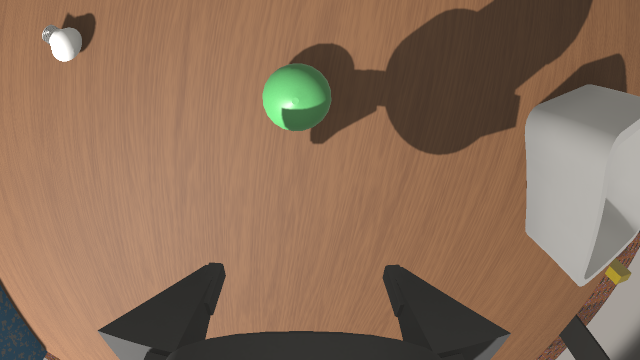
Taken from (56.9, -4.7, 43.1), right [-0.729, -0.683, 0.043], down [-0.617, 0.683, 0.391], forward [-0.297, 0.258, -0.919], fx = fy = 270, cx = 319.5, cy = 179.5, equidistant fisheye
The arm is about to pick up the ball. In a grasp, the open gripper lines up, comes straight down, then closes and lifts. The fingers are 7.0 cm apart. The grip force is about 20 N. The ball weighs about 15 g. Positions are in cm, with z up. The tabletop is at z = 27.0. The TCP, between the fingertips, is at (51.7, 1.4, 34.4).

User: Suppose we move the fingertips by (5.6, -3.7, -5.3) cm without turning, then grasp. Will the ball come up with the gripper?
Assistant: Yes.

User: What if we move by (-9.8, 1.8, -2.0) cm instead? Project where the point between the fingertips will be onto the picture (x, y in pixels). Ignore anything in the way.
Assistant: (393, 331)

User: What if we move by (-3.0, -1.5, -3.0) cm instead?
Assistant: (363, 246)
